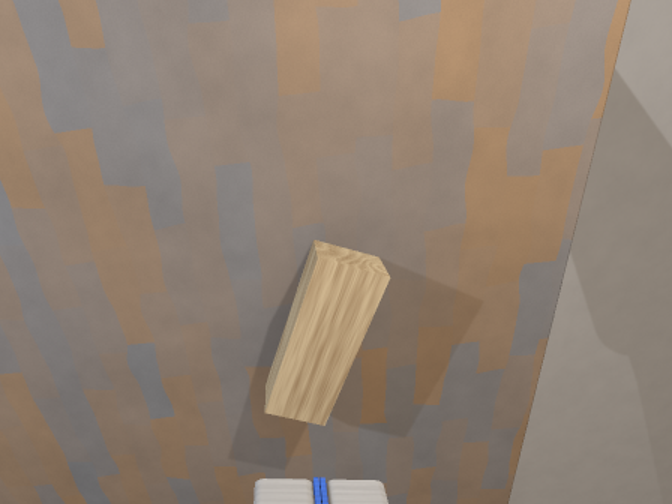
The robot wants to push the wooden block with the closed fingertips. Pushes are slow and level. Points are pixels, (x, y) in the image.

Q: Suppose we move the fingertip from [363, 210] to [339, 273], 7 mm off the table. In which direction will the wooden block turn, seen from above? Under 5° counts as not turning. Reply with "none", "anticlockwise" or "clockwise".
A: none
